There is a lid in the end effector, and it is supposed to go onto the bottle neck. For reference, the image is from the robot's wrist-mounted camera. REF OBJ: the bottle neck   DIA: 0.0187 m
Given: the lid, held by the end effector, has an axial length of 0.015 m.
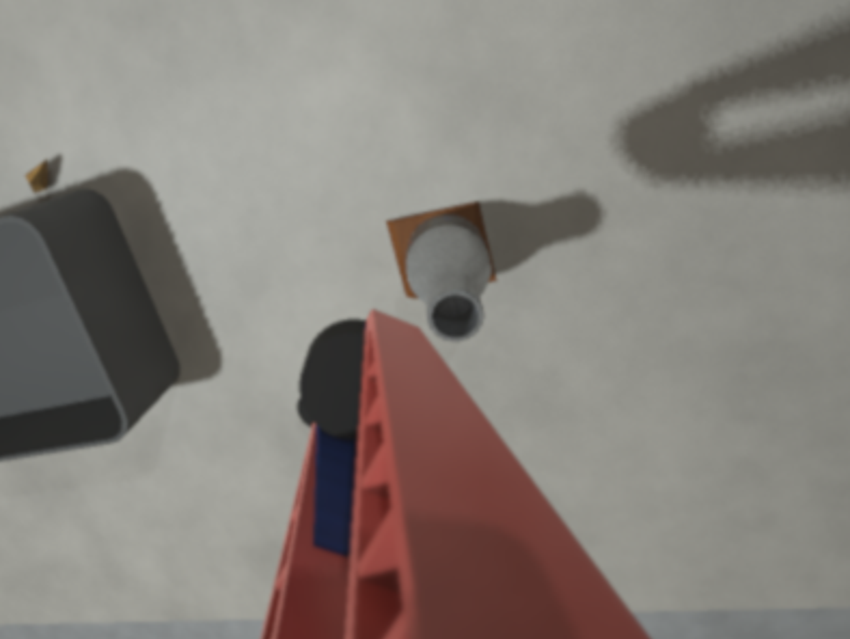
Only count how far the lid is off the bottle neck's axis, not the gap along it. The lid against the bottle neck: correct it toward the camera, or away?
away

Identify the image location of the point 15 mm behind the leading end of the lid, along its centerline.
[353, 386]

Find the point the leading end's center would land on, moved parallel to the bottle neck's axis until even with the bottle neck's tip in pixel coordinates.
[372, 279]

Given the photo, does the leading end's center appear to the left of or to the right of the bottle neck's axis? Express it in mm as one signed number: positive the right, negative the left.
-27.3

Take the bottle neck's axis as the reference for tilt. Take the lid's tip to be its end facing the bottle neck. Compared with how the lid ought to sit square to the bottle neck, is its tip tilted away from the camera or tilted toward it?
Away from the camera

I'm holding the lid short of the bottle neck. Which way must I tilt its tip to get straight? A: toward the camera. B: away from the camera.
A

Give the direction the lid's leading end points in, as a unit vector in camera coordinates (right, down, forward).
[0.04, -0.13, 0.99]

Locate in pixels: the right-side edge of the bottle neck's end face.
[484, 317]

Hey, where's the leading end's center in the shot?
[354, 366]

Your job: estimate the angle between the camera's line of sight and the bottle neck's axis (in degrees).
23 degrees

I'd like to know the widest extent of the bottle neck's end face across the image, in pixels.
58 px

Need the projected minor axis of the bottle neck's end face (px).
52 px

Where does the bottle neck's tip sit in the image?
[455, 316]
